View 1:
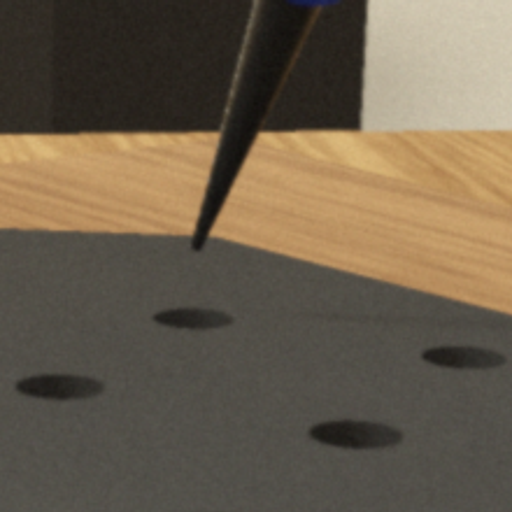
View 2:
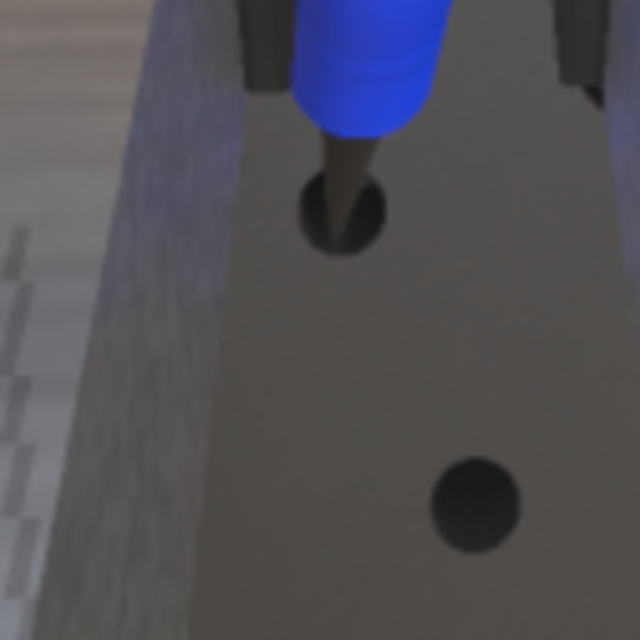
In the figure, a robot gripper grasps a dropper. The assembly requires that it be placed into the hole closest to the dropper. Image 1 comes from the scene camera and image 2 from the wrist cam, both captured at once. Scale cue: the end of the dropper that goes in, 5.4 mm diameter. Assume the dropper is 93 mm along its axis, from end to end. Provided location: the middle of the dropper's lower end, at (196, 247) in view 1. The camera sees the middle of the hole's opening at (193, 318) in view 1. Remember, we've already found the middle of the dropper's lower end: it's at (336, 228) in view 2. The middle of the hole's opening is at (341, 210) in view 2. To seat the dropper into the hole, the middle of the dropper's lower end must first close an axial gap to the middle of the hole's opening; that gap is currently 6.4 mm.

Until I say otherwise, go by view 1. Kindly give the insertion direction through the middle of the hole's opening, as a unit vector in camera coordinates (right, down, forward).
[-0.03, 0.94, 0.35]

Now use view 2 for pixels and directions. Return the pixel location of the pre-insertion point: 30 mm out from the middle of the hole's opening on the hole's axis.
(317, 311)

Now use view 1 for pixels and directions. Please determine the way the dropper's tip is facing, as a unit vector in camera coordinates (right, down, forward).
[-0.28, 0.65, 0.71]

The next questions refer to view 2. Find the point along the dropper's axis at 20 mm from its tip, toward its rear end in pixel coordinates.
(351, 127)

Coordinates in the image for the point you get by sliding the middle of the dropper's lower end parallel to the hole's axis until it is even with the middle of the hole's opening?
(340, 211)

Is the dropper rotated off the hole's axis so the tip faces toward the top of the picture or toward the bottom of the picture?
Down

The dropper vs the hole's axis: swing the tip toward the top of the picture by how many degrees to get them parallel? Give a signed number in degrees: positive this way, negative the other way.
30

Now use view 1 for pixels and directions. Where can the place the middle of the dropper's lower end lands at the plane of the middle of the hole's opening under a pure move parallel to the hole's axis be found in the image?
(193, 318)

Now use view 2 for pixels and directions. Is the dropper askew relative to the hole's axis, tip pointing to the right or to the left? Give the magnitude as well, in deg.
Left, 5°

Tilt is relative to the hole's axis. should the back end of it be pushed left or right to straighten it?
left
